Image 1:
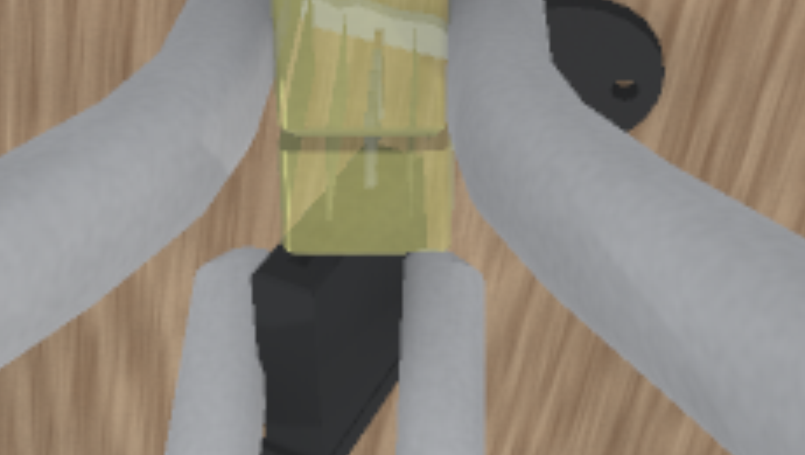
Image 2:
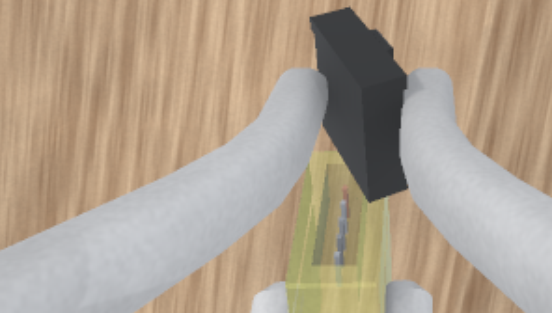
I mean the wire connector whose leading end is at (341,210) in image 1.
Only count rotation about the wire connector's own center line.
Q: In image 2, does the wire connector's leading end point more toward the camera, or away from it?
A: away

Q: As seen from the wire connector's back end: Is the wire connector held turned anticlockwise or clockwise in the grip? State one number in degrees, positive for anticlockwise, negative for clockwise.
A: 26

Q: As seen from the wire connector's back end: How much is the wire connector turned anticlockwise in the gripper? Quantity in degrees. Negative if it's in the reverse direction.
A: 26
